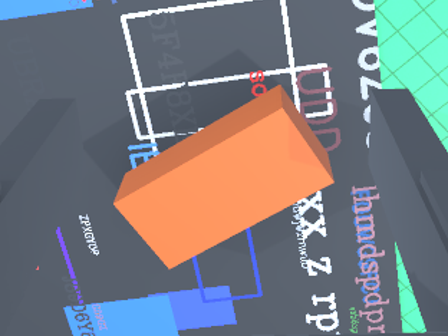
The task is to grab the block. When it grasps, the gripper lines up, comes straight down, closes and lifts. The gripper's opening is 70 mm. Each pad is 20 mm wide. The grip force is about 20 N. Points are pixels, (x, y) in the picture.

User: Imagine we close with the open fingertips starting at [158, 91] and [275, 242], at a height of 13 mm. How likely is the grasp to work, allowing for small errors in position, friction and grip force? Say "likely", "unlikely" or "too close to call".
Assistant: likely
